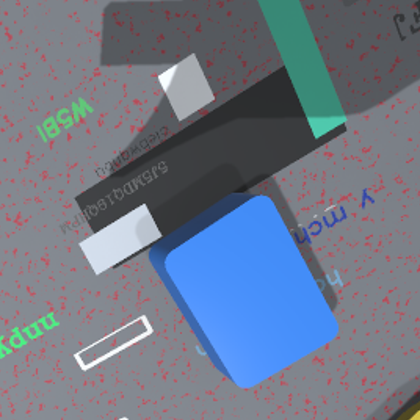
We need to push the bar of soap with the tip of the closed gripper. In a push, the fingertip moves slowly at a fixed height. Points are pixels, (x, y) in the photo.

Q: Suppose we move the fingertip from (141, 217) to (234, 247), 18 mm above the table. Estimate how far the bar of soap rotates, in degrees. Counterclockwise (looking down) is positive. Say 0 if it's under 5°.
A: -13
